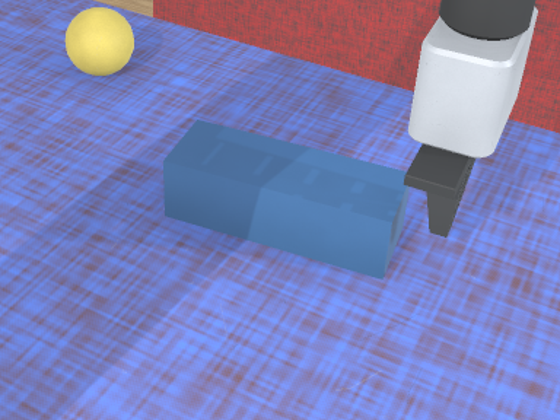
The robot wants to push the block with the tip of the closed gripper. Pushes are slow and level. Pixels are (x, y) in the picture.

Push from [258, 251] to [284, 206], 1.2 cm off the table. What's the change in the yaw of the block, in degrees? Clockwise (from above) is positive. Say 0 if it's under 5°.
0
